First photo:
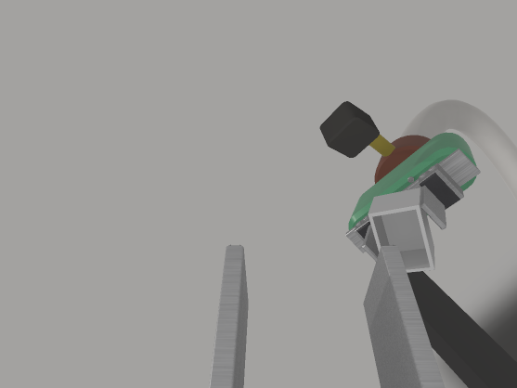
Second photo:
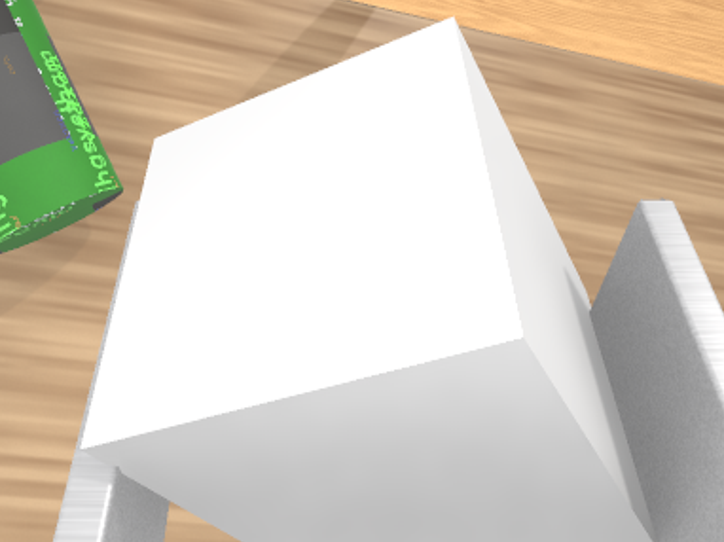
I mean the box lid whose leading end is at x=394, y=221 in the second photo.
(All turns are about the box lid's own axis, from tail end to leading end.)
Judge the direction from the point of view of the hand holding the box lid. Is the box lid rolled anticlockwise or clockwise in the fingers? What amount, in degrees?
Anticlockwise, 28°
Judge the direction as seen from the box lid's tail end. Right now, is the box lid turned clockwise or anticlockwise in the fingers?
Anticlockwise
